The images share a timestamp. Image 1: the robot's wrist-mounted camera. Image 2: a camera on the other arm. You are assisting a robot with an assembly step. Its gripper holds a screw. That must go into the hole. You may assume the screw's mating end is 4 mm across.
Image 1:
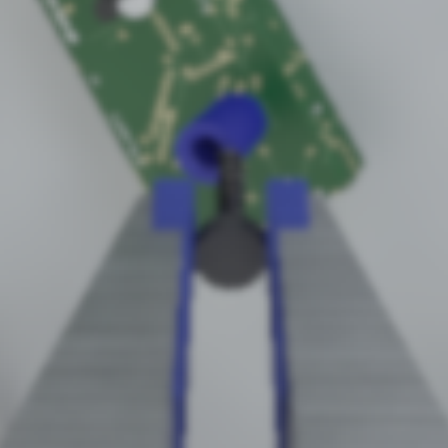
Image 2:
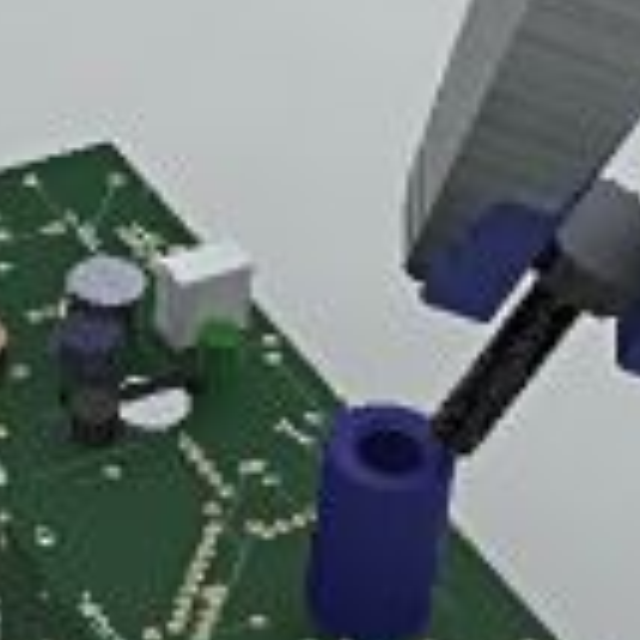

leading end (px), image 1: (230, 159)
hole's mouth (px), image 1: (205, 153)
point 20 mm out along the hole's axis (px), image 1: (155, 205)
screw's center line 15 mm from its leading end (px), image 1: (230, 219)
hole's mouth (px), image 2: (391, 447)
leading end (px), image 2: (452, 435)
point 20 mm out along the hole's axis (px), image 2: (425, 223)
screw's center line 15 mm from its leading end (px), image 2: (548, 309)
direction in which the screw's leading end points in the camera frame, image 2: [-0.35, 0.63, 0.69]
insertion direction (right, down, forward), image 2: [-0.06, 0.81, 0.58]
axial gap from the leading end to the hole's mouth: 1.4 mm
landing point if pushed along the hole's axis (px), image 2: (450, 450)
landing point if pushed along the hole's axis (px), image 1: (233, 156)
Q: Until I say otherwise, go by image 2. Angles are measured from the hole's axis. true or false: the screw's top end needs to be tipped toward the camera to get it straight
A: false
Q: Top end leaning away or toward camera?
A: toward
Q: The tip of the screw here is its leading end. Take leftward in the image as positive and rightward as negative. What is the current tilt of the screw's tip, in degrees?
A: 19°
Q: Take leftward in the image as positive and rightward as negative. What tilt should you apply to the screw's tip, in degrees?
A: -19°
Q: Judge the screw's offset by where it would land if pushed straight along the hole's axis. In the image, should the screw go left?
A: Yes
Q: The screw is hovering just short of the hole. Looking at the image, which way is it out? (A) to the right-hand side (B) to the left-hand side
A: A
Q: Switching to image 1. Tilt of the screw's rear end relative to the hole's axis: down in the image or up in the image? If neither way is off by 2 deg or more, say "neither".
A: down
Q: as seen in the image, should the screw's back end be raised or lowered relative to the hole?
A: it should be raised.
